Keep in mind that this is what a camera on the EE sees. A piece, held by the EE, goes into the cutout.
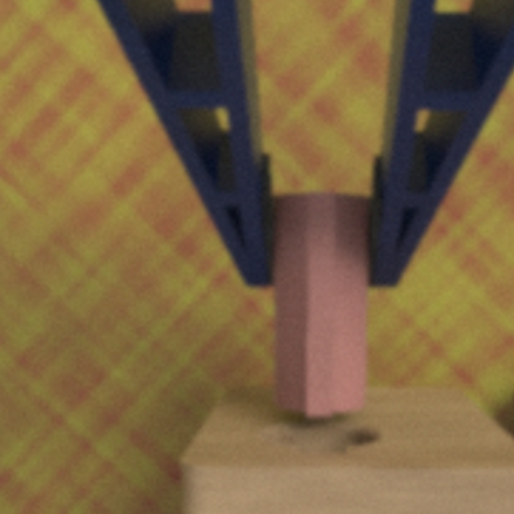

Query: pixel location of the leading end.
x=319, y=403
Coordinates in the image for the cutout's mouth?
x=319, y=434
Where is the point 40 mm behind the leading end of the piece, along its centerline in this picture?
x=321, y=203
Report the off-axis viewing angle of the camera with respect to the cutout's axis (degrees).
77.5°
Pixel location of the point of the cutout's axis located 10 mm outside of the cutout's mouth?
x=319, y=381
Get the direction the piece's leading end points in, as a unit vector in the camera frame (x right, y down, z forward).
[-0.01, 0.99, 0.13]
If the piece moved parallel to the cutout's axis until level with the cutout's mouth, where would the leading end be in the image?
x=319, y=419
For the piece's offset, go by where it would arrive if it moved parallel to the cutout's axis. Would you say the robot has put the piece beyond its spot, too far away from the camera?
Yes
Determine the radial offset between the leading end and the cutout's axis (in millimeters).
14 mm
